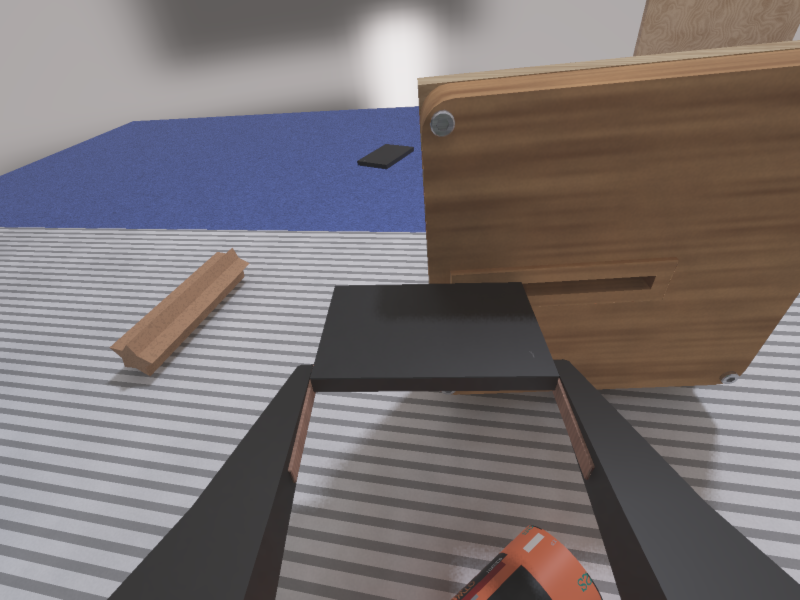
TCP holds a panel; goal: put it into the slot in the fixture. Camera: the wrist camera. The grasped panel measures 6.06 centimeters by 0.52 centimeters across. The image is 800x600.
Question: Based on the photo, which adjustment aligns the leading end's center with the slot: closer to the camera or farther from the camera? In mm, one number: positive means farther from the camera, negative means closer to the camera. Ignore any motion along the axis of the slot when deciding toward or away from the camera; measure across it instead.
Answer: 15.7
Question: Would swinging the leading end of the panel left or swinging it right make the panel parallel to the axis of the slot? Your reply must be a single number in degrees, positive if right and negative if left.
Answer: 1
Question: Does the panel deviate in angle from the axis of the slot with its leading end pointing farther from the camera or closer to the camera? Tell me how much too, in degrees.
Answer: Farther, 2°
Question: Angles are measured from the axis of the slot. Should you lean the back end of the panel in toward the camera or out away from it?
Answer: away
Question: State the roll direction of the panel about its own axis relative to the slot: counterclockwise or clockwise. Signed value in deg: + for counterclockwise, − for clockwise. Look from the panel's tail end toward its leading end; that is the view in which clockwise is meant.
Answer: -3
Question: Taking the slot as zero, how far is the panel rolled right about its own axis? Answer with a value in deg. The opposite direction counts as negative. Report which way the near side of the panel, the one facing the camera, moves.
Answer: 3
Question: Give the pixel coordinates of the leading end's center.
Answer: (427, 289)
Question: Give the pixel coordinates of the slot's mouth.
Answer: (558, 288)
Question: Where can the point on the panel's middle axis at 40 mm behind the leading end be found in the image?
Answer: (432, 383)
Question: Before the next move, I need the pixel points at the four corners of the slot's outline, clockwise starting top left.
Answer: (467, 286), (656, 275), (650, 289), (466, 299)
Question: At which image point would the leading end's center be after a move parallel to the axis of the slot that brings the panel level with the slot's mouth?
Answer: (427, 284)
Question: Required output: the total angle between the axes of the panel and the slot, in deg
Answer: 2°
